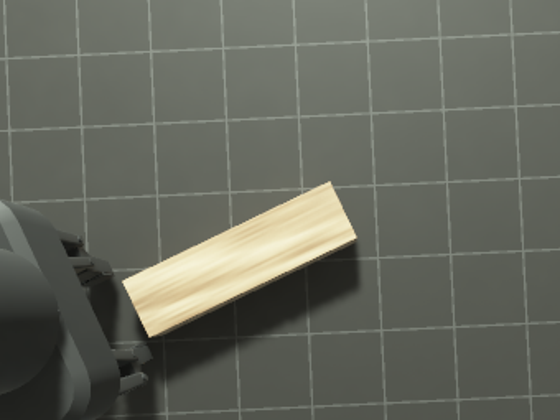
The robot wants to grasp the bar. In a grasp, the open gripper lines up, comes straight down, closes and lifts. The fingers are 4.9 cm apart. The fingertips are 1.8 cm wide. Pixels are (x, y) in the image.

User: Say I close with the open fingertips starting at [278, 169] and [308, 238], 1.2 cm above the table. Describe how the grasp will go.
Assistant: A finger hits the bar on the way in.
